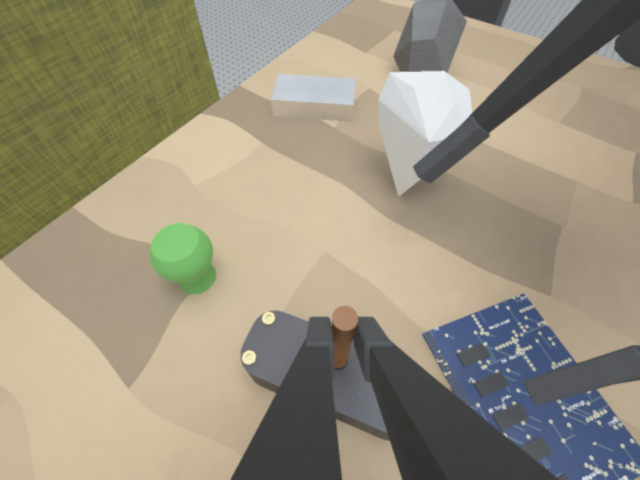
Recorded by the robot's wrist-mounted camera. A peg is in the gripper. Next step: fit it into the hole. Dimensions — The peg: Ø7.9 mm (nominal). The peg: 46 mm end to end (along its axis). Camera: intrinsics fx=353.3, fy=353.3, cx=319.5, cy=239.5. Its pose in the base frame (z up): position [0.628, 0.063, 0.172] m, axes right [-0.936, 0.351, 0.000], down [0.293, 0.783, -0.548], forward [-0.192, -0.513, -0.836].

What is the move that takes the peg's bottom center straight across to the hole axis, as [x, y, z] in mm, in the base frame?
[0.0, 0.1, 0.0]
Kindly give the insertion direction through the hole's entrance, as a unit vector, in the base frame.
[0.00, 0.00, -1.00]
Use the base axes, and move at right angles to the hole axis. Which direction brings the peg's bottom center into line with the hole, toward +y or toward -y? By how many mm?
+y, 0.1 mm
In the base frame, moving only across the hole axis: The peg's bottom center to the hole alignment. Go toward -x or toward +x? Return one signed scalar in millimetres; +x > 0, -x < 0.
0.0
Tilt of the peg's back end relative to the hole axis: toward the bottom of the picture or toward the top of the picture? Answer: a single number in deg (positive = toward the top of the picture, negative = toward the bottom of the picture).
-0.2
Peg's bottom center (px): [338, 358]
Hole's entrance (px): [338, 359]
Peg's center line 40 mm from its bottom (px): [343, 324]
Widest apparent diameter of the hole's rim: 20 px
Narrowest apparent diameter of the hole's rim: 20 px
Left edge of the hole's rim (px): [328, 359]
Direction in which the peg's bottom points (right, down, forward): [0.00, 0.55, 0.84]
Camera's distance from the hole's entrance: 15.4 cm
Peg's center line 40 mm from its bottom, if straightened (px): [343, 324]
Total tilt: 0.2°
